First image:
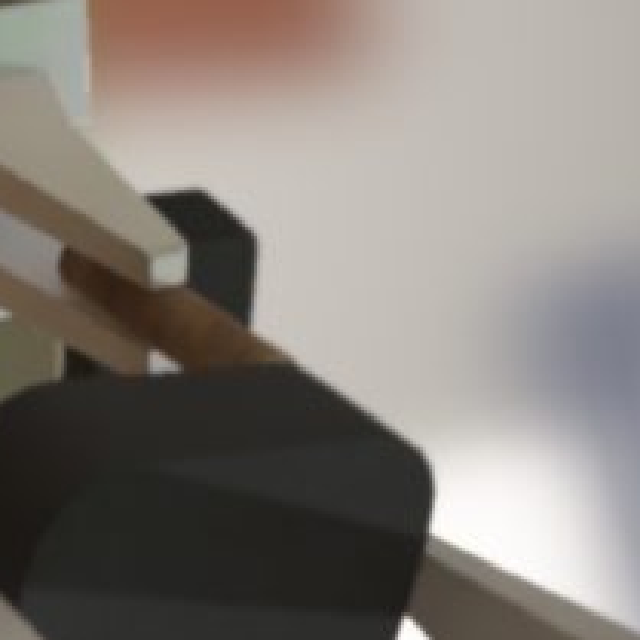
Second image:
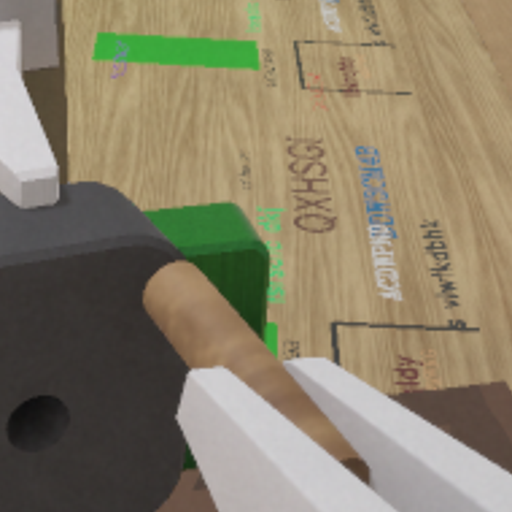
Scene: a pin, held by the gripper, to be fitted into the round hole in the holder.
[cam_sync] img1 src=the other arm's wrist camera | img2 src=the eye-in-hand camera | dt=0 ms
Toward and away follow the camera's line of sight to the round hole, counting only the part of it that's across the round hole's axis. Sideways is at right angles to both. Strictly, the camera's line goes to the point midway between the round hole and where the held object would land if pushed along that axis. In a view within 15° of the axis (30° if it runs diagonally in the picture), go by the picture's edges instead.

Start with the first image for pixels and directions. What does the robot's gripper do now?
Swing the pin's back end 6 deg away from the camera, pivoting on its tip. Move the pin 20 mm down in the image and 2 mm toward the camera. Then push it straight in.
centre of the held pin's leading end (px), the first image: (270, 389)
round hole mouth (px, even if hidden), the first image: (119, 556)
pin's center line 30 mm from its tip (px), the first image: (105, 273)
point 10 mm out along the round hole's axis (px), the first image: (74, 505)
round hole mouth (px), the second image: (38, 424)
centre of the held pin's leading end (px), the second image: (173, 290)
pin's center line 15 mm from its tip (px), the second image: (236, 368)
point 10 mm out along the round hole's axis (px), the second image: (64, 474)
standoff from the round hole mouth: 2 mm
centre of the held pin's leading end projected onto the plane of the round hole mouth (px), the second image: (165, 281)
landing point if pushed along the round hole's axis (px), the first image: (283, 398)
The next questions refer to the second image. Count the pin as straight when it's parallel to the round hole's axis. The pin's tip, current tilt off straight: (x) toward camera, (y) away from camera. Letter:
x
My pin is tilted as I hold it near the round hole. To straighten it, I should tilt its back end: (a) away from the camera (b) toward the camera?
b
